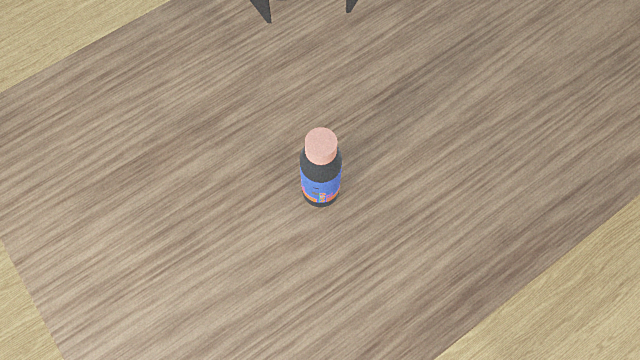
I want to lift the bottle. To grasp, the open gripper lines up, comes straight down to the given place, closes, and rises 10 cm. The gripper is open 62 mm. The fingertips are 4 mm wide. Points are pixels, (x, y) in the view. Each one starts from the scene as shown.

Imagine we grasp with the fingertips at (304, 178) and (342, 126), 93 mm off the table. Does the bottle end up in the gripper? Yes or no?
Yes

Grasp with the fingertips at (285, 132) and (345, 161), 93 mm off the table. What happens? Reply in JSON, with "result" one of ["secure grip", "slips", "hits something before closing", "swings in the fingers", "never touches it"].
{"result": "secure grip"}

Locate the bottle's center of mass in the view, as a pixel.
(320, 170)
